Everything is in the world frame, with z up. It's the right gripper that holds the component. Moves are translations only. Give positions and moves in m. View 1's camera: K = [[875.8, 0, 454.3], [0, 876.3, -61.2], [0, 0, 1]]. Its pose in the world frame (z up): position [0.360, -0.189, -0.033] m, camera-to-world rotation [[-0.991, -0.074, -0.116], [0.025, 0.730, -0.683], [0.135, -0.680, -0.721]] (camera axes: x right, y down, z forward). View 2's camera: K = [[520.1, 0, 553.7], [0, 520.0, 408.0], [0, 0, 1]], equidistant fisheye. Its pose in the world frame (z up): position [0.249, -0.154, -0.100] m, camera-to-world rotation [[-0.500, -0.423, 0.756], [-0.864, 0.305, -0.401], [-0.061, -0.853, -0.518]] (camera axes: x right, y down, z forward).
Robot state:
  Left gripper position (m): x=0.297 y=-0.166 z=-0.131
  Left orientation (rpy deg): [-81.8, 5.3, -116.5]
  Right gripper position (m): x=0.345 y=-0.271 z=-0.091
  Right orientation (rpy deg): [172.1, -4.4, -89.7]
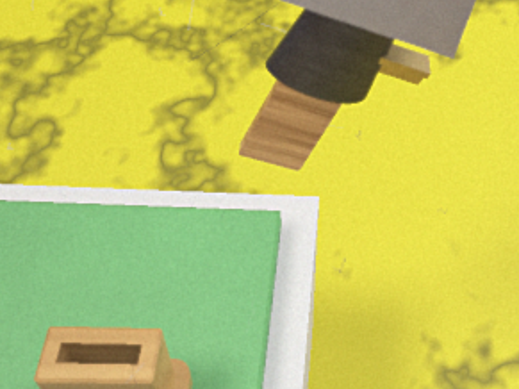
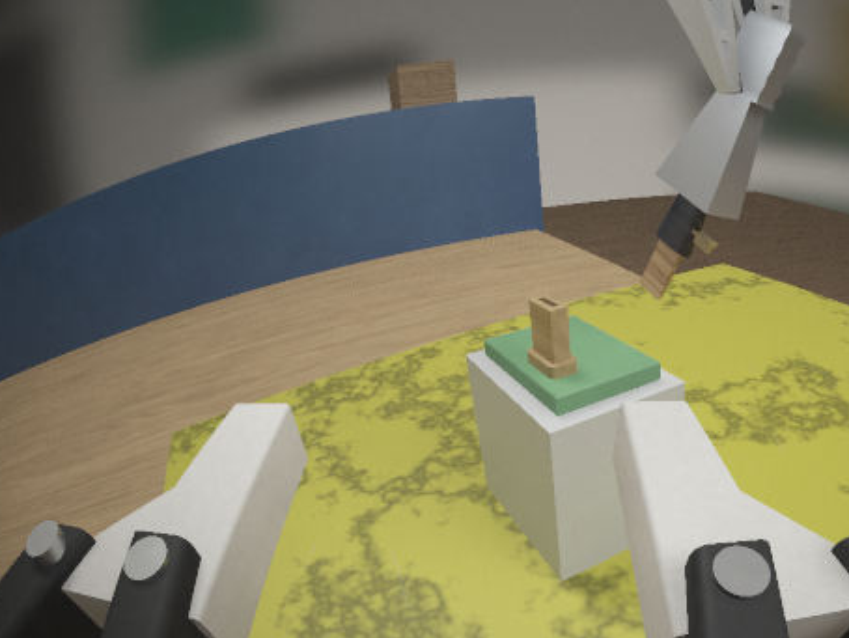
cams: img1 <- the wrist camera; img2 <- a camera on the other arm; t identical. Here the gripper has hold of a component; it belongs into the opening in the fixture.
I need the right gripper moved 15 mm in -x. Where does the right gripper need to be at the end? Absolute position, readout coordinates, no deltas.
x=0.330 y=-0.271 z=-0.091

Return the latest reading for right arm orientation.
[172.1, -4.4, -89.7]
